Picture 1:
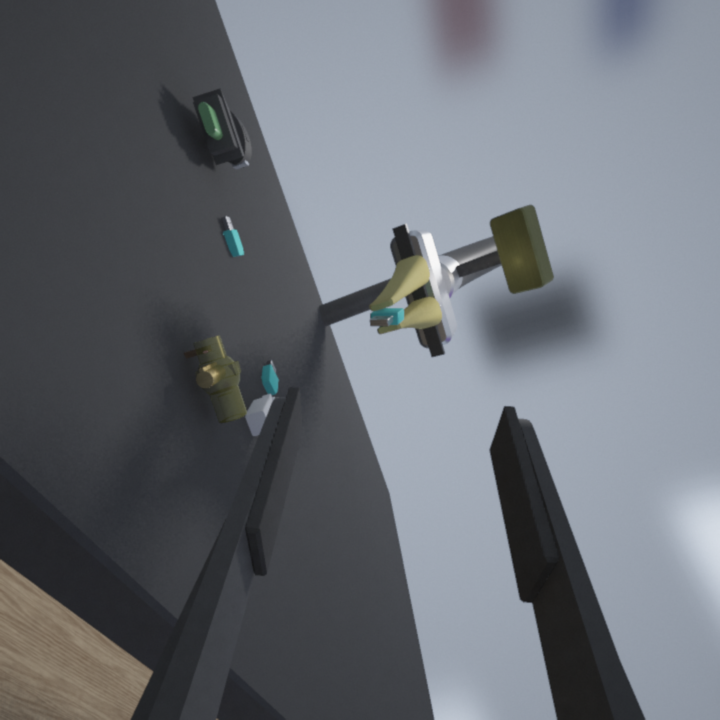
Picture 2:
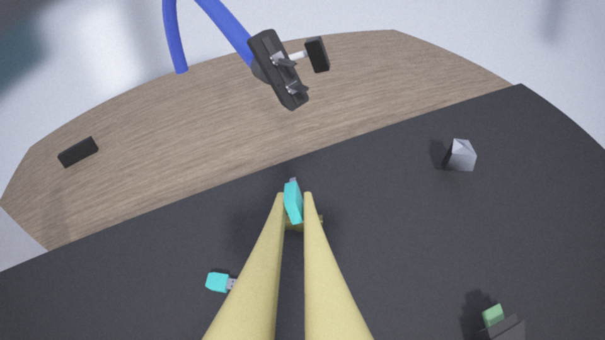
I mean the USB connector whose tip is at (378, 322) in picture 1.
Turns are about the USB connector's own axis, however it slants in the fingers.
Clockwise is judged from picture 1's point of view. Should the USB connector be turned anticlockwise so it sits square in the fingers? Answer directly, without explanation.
Yes

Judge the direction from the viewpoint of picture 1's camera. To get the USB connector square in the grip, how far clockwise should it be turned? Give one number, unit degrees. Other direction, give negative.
-15
